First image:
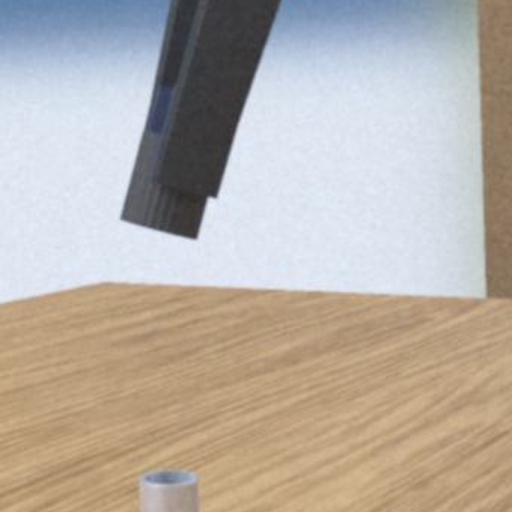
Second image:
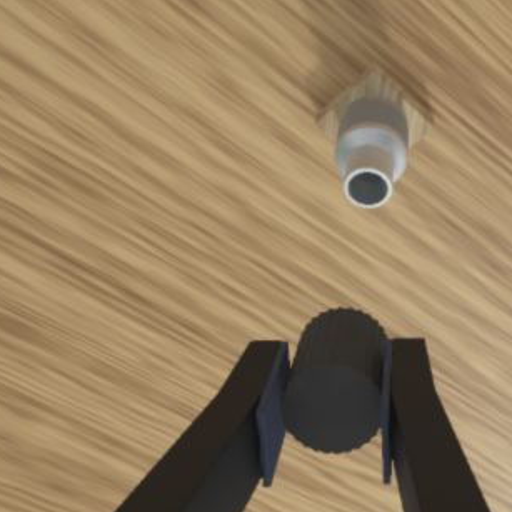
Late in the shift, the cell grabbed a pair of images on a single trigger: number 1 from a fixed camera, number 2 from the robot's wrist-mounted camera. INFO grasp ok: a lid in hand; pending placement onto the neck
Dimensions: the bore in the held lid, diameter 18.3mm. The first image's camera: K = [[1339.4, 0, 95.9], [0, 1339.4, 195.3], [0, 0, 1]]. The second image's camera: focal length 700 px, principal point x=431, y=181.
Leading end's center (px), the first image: x=158, y=229
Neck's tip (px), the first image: x=168, y=477
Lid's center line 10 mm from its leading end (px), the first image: x=167, y=196
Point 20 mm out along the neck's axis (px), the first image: x=166, y=410
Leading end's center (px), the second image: x=344, y=347
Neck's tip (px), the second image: x=367, y=188
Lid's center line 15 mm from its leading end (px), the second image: x=338, y=380
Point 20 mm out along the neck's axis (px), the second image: x=364, y=223
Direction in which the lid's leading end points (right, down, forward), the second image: [-0.02, -0.29, 0.96]
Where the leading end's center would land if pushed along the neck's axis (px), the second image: x=362, y=188
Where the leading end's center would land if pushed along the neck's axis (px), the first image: x=168, y=476

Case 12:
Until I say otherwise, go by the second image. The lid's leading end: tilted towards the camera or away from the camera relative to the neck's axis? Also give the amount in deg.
17.3 deg away

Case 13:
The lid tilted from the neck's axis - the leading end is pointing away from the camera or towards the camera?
Away

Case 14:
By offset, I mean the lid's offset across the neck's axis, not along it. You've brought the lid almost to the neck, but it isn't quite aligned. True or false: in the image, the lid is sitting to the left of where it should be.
True

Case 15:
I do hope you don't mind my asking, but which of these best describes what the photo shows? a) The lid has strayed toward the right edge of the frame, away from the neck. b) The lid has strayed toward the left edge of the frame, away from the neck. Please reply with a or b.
b

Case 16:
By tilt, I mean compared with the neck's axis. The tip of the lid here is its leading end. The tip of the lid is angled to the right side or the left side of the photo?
It is angled to the right side.

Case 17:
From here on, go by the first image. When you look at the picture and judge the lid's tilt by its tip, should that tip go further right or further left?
The tip should go further right.

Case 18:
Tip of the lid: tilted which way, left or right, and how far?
17.2° to the left
